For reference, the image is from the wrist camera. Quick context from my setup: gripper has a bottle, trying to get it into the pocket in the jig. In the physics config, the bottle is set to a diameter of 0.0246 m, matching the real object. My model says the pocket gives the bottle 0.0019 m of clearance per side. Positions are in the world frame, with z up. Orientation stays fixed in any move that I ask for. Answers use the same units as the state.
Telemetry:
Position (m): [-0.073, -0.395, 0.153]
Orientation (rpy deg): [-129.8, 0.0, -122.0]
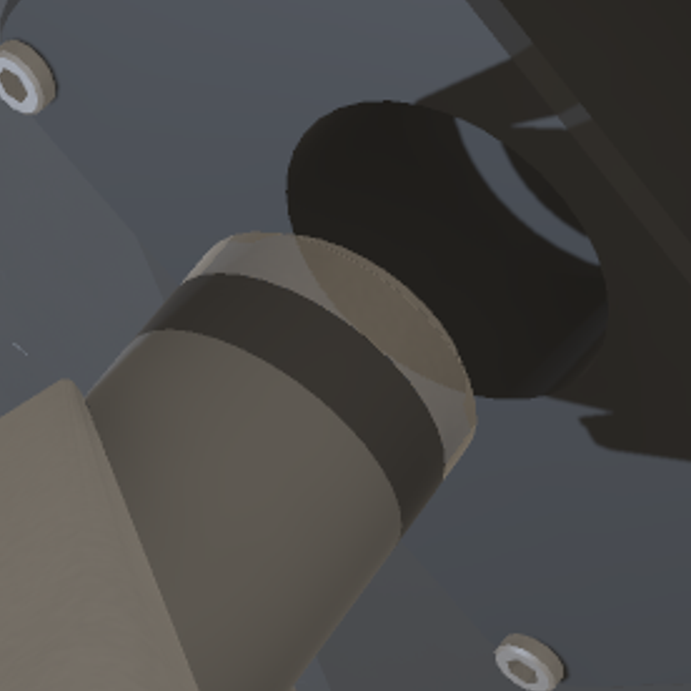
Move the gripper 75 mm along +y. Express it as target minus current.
[0.000, 0.075, 0.000]
